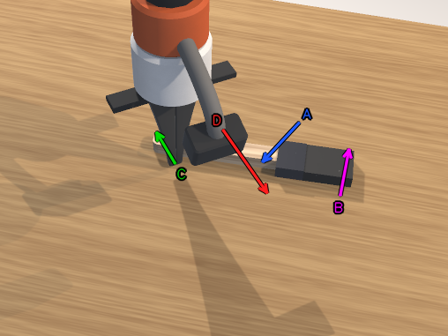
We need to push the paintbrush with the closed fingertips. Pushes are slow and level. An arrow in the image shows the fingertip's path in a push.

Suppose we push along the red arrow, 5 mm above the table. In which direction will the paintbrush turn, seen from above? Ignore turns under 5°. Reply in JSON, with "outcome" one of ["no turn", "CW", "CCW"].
{"outcome": "CCW"}
